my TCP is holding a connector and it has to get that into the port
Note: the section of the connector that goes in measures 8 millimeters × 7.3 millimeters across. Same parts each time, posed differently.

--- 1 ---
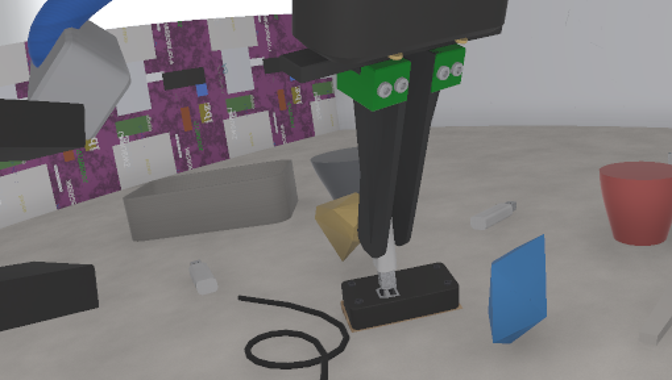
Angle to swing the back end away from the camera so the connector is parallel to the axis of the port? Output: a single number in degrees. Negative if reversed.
0
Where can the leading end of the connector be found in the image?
(387, 285)

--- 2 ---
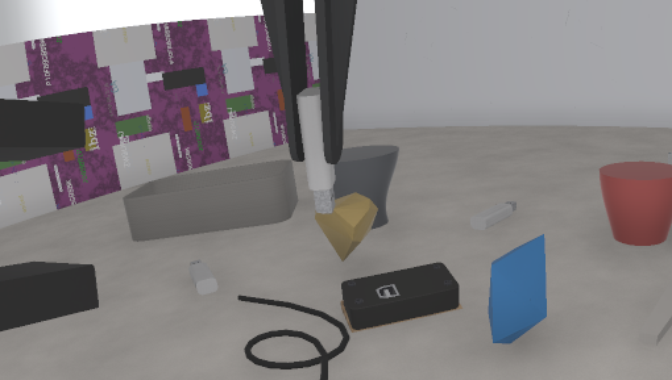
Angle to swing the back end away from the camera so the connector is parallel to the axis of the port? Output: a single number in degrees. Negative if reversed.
+2
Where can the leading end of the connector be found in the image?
(325, 209)

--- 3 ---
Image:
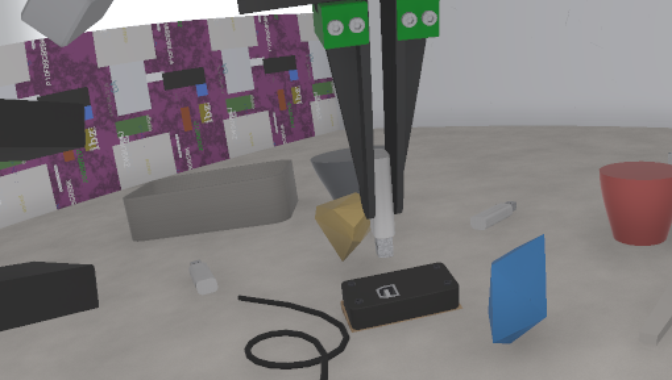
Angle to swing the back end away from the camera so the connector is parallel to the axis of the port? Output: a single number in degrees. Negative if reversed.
0
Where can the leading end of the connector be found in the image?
(384, 253)

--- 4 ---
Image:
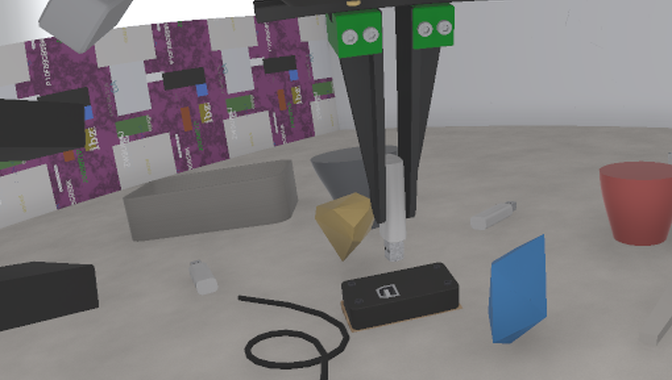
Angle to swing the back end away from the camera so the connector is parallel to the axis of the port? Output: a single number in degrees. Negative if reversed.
-1
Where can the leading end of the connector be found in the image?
(393, 257)

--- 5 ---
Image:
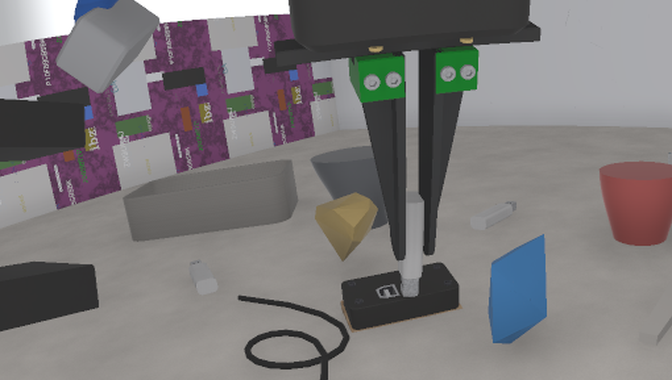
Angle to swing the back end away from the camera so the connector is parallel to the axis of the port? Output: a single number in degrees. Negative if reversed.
-1
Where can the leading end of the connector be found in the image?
(408, 292)

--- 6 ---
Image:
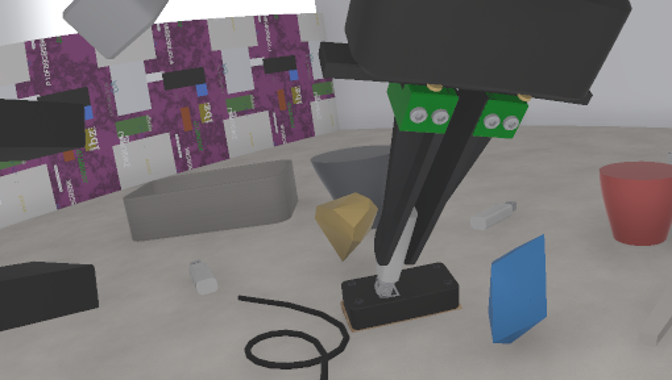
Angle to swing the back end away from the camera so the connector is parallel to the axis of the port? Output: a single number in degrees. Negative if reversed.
+11
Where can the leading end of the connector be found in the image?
(382, 290)

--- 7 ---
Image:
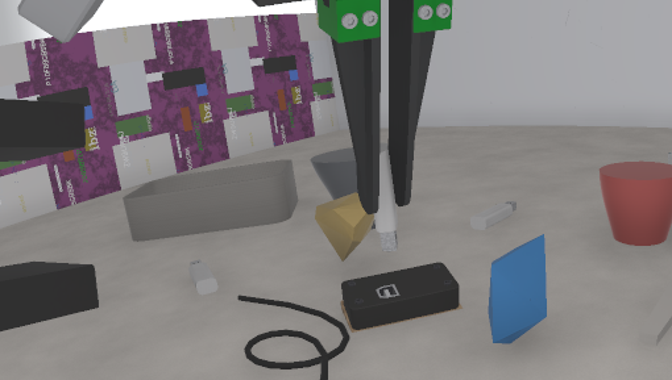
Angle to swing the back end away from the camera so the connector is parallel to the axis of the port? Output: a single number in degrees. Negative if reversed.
0
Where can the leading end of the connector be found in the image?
(390, 247)

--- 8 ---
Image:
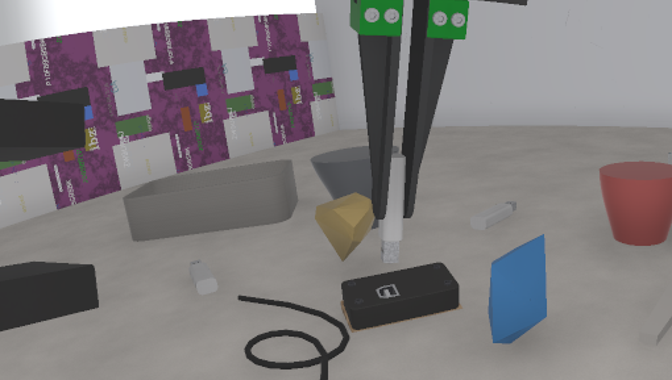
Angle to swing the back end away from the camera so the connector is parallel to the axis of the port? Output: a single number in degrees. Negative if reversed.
-10
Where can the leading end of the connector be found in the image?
(389, 260)
